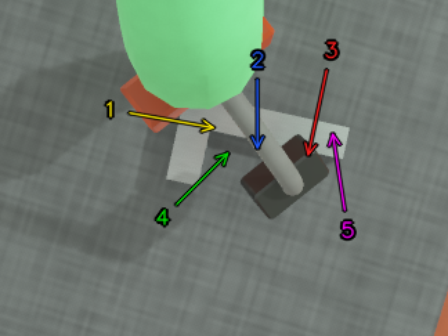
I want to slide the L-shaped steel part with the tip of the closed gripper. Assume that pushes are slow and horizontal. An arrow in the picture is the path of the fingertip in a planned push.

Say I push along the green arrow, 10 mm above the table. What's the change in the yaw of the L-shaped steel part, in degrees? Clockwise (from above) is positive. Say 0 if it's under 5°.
0
